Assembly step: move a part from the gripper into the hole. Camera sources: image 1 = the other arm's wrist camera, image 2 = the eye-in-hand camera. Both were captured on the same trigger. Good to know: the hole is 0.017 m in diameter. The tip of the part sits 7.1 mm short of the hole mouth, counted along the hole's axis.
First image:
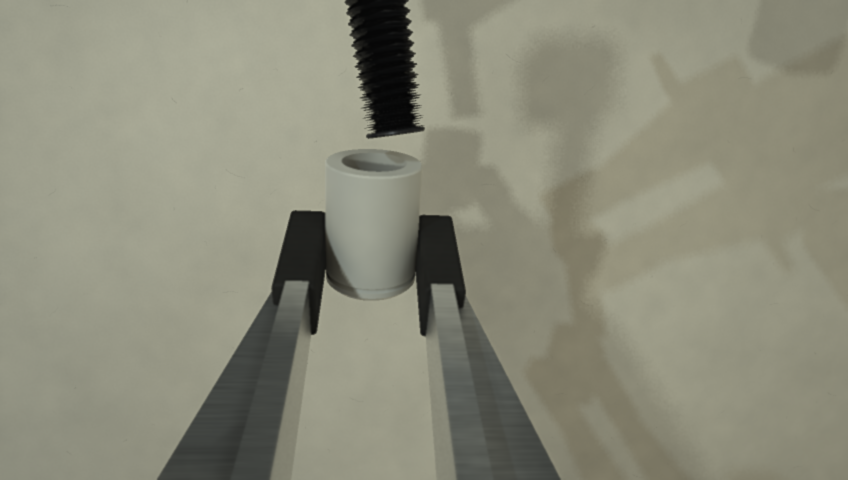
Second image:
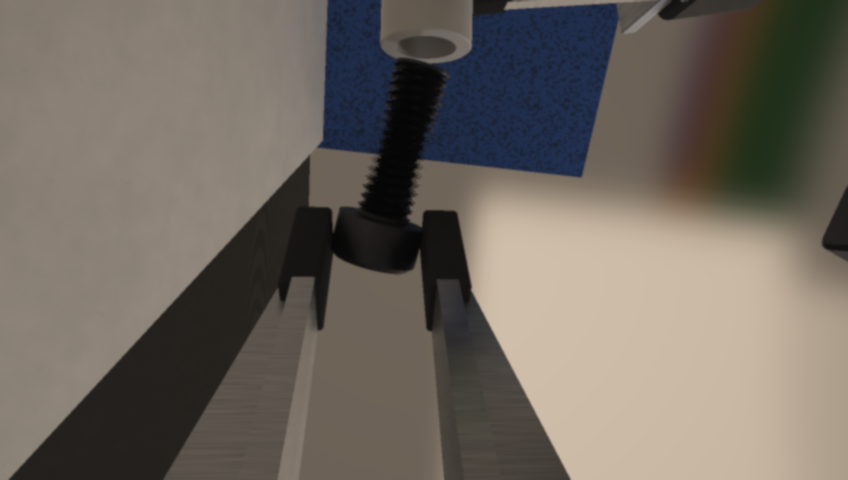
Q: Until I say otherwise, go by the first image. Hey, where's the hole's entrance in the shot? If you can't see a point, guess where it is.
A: [374, 161]
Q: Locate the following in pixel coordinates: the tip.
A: [395, 135]
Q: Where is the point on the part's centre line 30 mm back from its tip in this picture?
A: [378, 12]
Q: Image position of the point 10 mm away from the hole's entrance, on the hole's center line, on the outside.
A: [375, 123]
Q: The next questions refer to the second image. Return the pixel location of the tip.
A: [422, 66]
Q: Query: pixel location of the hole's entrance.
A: [426, 47]
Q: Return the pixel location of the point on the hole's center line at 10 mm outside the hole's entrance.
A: [425, 83]
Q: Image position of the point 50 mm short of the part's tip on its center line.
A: [376, 242]
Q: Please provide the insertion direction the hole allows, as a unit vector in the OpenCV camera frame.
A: [0.02, -1.00, 0.02]
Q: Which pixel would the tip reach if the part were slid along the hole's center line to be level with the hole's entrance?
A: [423, 40]
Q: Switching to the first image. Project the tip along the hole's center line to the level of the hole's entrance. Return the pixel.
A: [394, 161]
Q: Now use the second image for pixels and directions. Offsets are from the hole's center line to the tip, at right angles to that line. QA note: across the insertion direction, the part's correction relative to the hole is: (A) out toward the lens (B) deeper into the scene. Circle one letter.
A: B
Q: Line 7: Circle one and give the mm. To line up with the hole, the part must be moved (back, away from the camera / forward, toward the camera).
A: Back, away from the camera, 5 mm
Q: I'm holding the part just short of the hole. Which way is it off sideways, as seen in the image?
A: Left.
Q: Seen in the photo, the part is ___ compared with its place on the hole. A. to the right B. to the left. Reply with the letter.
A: B
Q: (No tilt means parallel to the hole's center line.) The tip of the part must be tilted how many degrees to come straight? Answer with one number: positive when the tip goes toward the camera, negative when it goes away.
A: -10°
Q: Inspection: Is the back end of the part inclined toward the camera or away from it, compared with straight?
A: The back end is inclined 10° away from the camera.
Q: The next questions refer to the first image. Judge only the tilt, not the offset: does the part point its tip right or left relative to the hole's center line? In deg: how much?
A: Right, 11 degrees
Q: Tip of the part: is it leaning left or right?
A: Right.
